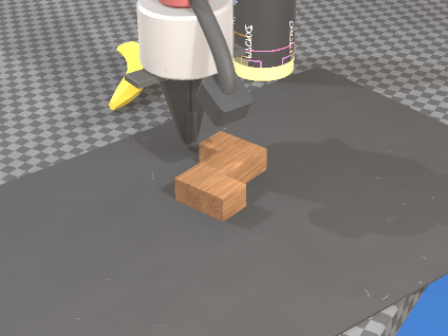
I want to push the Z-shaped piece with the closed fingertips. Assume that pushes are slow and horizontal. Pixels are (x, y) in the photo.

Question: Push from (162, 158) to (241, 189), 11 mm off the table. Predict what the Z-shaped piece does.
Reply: It slides, and turns counterclockwise by about 40° (seen from above).
